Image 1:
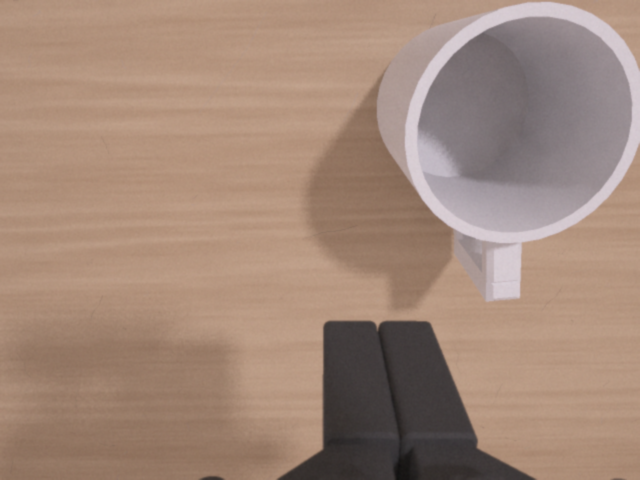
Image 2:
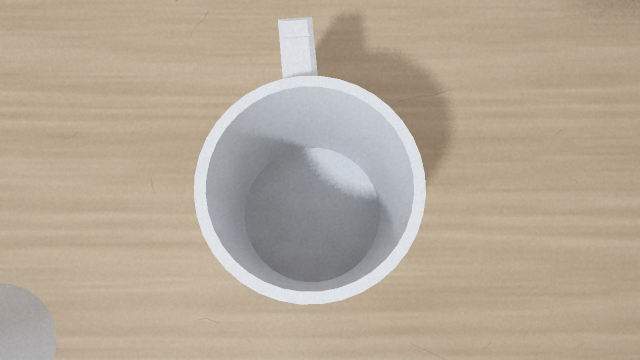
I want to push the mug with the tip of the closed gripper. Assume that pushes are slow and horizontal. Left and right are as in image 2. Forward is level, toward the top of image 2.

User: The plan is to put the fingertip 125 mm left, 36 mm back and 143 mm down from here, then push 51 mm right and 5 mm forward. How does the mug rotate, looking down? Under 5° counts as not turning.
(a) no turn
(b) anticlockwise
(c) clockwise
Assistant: a
